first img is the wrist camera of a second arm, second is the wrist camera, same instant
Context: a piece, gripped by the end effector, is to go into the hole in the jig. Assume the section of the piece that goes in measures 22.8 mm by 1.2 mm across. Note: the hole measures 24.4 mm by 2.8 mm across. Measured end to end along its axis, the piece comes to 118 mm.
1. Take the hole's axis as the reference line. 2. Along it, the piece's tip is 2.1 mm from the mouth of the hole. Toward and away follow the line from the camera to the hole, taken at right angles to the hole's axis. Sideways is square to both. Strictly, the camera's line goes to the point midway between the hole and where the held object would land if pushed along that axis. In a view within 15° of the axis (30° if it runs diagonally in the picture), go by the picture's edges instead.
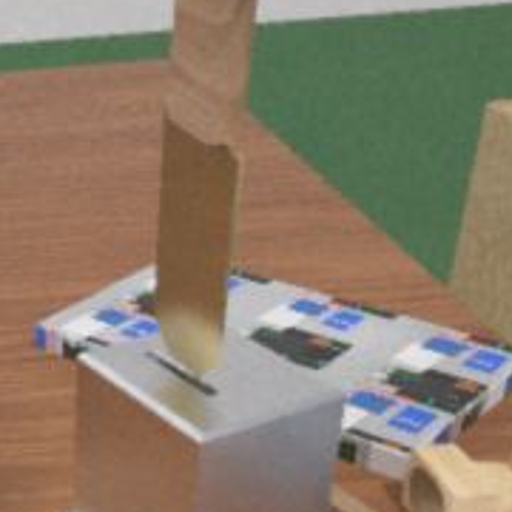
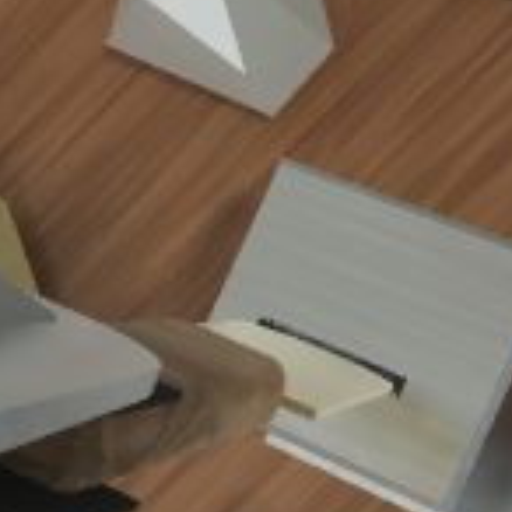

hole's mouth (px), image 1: (180, 372)
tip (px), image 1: (183, 364)
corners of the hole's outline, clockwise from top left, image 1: (143, 353), (153, 350), (219, 392), (209, 395)
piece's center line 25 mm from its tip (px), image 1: (190, 276)
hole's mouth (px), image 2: (327, 354)
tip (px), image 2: (327, 353)
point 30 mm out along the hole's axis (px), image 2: (252, 310)
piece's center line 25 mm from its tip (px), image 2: (288, 360)
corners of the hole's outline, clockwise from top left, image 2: (260, 315), (405, 378), (397, 396), (252, 332)
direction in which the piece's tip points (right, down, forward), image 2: [0.33, 0.00, 0.94]
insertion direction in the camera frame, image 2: [0.45, 0.22, 0.87]
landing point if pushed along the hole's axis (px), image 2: (331, 356)
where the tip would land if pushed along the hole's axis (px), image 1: (182, 373)
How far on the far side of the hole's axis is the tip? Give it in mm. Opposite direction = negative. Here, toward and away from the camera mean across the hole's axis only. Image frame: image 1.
-1
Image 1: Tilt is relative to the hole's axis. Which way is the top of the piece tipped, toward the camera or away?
toward
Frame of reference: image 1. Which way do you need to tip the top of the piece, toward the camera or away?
away
